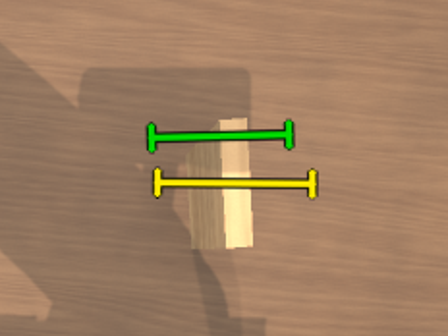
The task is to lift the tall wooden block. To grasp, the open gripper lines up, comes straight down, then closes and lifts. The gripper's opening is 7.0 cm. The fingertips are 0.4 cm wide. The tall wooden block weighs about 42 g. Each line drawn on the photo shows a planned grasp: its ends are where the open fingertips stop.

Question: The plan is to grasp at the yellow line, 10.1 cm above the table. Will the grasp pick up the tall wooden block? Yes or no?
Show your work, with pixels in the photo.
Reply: Open fingertips: [157, 182] and [312, 183]
Way in: clear.
Between the pads: nothing. They close 0.3 cm short of it.
Answer: No
